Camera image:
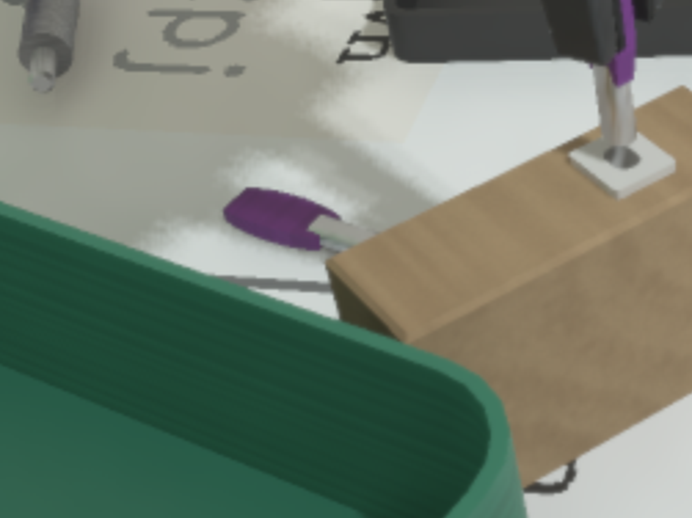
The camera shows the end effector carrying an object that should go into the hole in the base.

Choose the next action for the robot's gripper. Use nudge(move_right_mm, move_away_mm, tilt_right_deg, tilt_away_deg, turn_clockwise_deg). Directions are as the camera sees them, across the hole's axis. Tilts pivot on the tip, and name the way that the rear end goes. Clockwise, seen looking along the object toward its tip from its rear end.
nudge(0.0, 0.1, 0, 0, 0)

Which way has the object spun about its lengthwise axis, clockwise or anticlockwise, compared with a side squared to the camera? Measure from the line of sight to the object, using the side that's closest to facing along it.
anticlockwise

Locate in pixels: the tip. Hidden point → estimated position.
(619, 135)

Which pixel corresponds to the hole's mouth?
(621, 157)

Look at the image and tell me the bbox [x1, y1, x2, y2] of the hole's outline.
[603, 145, 640, 169]

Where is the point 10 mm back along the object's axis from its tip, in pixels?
(612, 80)

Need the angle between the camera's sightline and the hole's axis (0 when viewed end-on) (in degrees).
54°

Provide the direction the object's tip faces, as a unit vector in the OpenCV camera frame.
[0.11, 0.73, 0.68]

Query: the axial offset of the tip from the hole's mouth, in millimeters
4 mm

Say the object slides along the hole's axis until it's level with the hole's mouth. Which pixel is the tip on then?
(622, 157)

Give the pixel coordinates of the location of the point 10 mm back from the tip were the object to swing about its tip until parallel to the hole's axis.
(612, 80)
